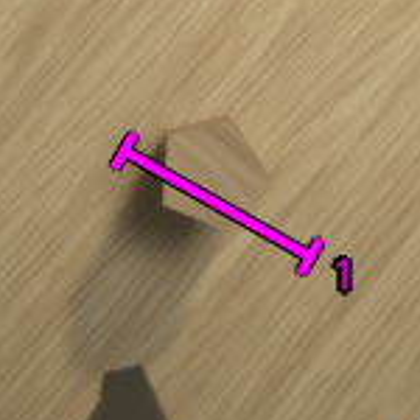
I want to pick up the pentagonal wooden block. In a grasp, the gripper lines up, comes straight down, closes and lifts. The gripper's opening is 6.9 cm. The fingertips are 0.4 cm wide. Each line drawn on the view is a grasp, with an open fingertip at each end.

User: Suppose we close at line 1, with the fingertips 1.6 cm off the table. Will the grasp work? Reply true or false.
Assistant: true
